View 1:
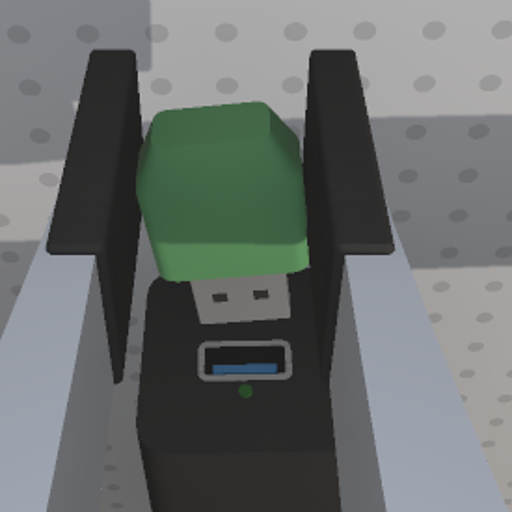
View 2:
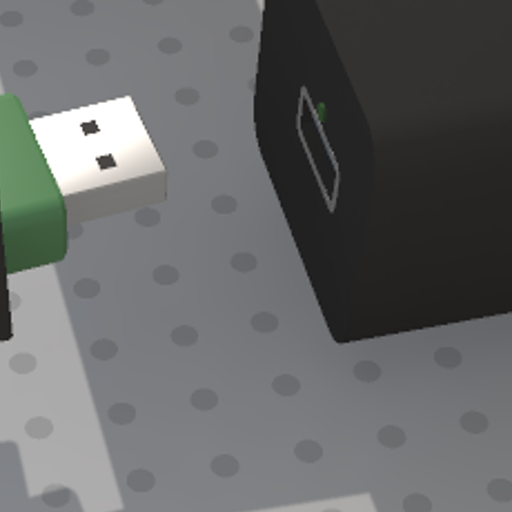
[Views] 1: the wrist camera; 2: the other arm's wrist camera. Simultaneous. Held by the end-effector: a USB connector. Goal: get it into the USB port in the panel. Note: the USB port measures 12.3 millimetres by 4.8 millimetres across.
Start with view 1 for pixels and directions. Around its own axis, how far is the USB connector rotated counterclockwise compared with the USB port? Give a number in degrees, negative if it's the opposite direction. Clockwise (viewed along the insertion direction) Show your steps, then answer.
Across its tip, its midline runs from (201, 311) to (289, 304)
Matched to the USB port, that would run from (201, 311) to (289, 304)
So it's rolled about 0°
=> 0
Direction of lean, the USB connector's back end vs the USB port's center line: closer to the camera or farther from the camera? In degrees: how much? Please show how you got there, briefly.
If it were straight, the USB connector would be seen about 36° from end-on
It's seen about 36° from end-on
Its back end leans 36 - 36 = 0°
=> 0°
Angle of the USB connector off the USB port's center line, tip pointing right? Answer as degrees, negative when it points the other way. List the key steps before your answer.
Tip at (245, 308)
30 mm back along its center line: (215, 147)
If it were straight, that would be at (241, 146)
The difference has a component of 26.7 px left
At about 8.94 px/mm, that's 26.7 / 8.94 = 3.0 mm
Its back end leans asin(3.0 / 30) = 6° that way, so its tip points right
=> 6
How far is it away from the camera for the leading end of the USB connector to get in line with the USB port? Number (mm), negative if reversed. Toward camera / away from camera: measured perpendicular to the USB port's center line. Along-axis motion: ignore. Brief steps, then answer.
View 1: tip at (245, 308), USB port at (244, 360)
View 2: tip at (148, 147), USB port at (317, 149)
Let g be the gap along the axis, d the offset away from view 1's camera, and s the offset to the right in view 1
s ≈ 0.3 mm
In view 1 it looks 6.7 mm out along the axis: 0.53 g + 0.84 d = 6.7
In view 2 it looks 17.5 mm out along the axis: 0.96 g + 0.2 d + 0.19 s = 17.5
Solving: g = 19.0 mm, d = -4.0 mm
=> 4.0
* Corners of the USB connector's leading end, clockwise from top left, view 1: (201, 297), (289, 290), (290, 318), (200, 325)
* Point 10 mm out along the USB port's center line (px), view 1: (243, 321)
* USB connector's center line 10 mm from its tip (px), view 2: (59, 170)
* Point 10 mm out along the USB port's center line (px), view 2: (229, 164)
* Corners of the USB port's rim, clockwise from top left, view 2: (304, 93), (337, 172), (331, 205), (299, 126)
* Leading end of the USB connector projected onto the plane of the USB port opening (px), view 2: (321, 118)
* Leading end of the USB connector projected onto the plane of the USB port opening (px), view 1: (247, 385)
